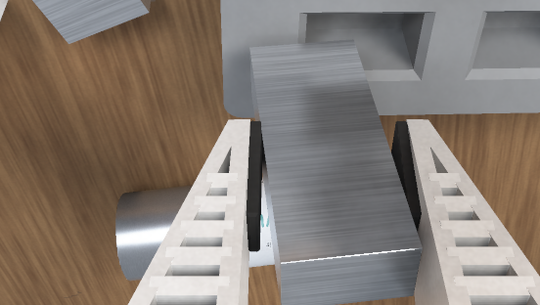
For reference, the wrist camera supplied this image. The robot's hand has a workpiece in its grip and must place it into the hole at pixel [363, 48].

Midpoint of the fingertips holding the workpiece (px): (327, 139)

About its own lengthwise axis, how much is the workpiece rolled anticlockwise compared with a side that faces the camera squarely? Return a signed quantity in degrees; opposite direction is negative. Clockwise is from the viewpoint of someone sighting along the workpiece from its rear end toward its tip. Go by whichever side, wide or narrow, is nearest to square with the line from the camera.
-10.4
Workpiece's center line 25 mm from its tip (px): (320, 152)
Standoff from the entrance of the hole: 5 mm
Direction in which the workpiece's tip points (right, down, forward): [-0.12, -0.63, 0.77]

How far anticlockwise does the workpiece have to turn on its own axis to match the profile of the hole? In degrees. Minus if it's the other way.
-1.9

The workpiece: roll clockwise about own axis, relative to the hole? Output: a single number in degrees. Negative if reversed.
-1.9

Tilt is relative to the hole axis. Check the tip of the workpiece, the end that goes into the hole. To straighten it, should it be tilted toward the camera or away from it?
Toward the camera

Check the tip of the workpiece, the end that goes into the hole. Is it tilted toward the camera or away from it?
Away from it

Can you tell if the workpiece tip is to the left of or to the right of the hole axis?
Left

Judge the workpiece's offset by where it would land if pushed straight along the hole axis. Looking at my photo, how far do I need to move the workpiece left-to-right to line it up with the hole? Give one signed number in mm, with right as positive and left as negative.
+13 mm
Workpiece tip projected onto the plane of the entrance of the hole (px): (300, 52)
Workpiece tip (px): (301, 66)
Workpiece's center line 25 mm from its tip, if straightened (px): (311, 156)
